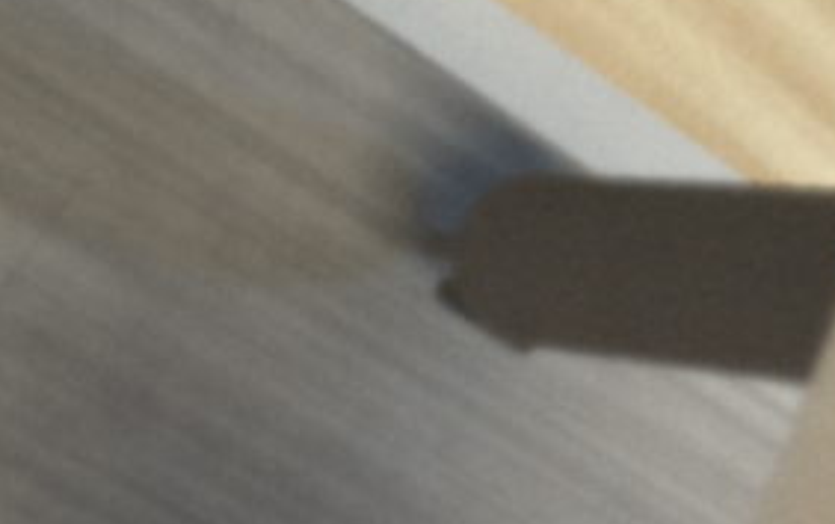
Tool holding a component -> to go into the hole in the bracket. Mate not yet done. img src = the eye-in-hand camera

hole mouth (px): (486, 315)
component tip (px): (467, 253)
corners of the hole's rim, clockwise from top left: (447, 276), (538, 334), (525, 354), (433, 296)
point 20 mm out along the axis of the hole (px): (566, 413)
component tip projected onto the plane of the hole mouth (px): (459, 245)
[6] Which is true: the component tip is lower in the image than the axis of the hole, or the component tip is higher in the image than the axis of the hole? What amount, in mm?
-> higher, 3.7 mm
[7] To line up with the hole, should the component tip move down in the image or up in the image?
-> down
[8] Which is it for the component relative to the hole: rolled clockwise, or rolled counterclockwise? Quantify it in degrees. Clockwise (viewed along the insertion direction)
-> counterclockwise, 25°
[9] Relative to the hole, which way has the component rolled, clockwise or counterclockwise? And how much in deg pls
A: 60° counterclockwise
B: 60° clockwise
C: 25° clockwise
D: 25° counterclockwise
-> D
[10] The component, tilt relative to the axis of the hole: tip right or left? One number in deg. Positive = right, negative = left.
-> -23
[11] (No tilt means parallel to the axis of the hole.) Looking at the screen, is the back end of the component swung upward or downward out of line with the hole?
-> upward
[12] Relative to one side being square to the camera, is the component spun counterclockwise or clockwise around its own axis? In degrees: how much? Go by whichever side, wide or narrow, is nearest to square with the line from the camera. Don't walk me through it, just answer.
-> clockwise, 1°
